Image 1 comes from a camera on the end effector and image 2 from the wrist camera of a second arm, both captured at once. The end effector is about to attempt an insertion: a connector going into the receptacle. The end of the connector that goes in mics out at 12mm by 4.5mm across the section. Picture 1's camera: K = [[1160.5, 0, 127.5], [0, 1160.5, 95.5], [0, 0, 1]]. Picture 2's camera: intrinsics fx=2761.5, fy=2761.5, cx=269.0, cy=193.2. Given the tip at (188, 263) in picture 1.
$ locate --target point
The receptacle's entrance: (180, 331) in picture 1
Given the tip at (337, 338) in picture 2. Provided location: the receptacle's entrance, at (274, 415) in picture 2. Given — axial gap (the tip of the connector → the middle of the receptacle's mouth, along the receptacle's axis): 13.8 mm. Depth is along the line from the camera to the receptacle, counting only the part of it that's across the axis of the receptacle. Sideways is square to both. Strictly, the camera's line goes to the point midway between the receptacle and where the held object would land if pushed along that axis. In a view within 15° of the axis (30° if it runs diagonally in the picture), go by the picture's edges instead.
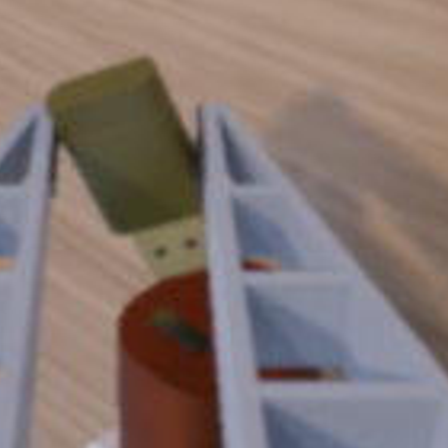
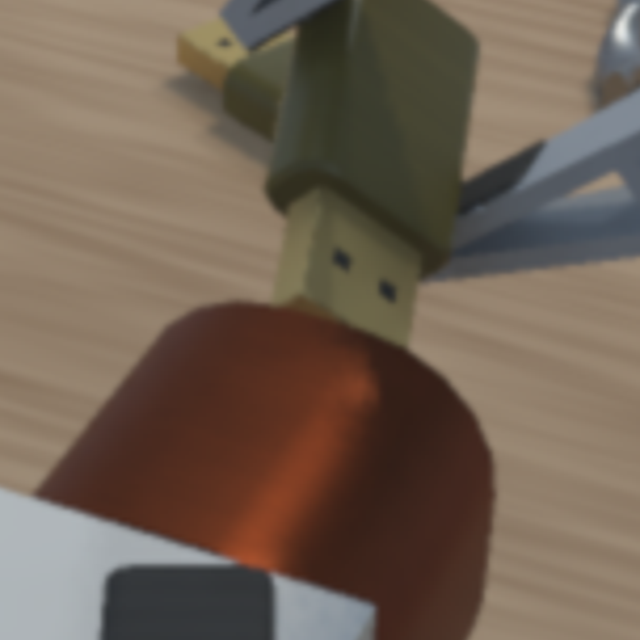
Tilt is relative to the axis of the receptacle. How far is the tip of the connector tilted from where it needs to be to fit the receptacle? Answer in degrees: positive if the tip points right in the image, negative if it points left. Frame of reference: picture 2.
+20°
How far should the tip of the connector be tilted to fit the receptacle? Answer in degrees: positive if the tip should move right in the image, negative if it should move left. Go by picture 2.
-20°
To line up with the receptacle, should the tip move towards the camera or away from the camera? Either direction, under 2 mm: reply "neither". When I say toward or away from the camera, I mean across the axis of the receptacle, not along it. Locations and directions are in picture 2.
neither
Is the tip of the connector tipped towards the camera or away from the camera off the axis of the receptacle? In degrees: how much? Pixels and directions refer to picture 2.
10 degrees away
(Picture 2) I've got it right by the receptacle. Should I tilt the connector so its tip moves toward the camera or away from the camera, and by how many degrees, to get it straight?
Tip toward the camera, 10°
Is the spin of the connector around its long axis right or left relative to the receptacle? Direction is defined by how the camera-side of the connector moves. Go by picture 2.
right
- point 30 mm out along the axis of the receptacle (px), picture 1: (183, 187)
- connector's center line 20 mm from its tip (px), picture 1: (143, 173)
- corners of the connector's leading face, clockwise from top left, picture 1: (155, 263), (222, 245), (222, 263), (154, 282)
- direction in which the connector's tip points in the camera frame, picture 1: [0.38, 0.78, 0.49]
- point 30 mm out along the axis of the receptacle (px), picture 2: (407, 226)
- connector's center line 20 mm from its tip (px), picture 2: (368, 159)
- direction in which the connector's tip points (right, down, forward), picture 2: [-0.15, 0.75, -0.64]
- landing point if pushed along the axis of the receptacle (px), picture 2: (273, 430)
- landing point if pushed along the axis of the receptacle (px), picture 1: (186, 326)
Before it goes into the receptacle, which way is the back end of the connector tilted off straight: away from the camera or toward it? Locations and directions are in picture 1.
The back end is tilted 3° toward the camera.
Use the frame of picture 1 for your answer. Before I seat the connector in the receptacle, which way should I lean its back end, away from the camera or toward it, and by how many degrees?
Away from the camera, by 3 degrees.
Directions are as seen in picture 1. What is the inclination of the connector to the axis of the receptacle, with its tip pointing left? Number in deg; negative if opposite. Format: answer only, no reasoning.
-22
